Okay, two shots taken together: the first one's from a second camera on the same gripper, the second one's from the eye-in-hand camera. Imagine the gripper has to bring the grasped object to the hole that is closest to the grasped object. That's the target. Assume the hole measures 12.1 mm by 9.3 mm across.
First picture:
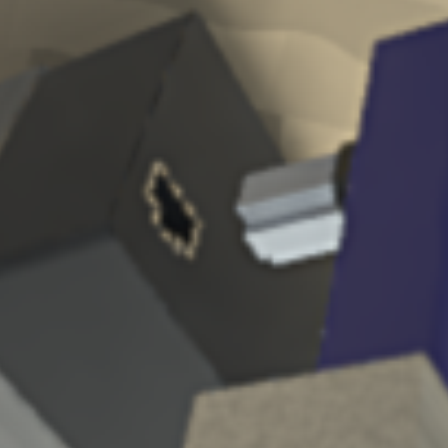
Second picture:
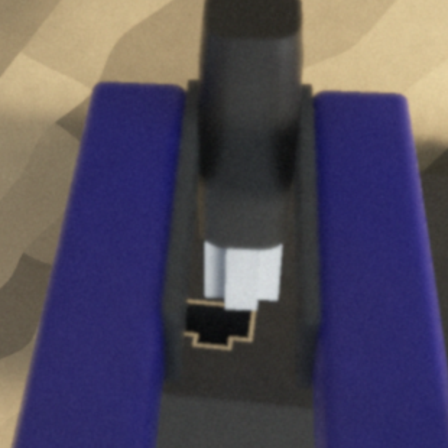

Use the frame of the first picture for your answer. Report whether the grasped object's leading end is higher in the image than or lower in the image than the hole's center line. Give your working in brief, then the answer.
Tip at x=259, y=220, hole at x=173, y=209
Gap along the axis ≈ 12.6 mm
Pushed straight in, it lands at x=185, y=243
Its miss has a component of 36.6 px down in the image
Scale that way ≈ 6.74 px/mm
Offset = 36.6 / 6.74 = 5.4 mm
So: lower
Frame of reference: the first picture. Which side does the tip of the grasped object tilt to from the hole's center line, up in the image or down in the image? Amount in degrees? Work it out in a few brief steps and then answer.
Tip at x=259, y=220
10 mm back along its center line: x=320, y=204
If it were straight, that would be at x=321, y=200
The difference has a component of 4.2 px down in the image
At about 7.09 px/mm, that's 4.2 / 7.09 = 0.6 mm
Its back end leans asin(0.6 / 10) = 3° that way, so its tip points up in the image
So: up, 3 degrees
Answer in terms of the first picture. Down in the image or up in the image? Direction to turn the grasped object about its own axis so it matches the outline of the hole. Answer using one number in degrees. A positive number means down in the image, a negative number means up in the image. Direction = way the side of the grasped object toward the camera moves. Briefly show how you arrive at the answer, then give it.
Across its tip, its midline runs from x=240, y=192 to x=277, y=246
Matched to the hole, that would run from x=240, y=190 to x=276, y=248
So it's rolled about 4° down in the image
So: -4
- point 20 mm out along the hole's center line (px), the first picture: x=292, y=169
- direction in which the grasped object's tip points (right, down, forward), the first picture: [-0.93, 0.24, 0.27]
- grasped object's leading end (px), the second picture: x=241, y=283
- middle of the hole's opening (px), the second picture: x=216, y=320
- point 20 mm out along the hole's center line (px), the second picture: x=216, y=235
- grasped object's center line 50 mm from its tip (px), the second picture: x=251, y=36
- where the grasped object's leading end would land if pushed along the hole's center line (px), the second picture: x=240, y=335
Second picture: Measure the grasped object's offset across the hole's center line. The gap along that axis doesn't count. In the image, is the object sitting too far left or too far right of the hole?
Right
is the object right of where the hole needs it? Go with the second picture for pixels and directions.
yes
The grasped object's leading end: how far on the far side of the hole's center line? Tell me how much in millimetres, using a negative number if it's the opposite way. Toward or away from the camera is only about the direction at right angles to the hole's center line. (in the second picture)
-3.4
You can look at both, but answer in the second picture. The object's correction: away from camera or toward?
Away from the camera.
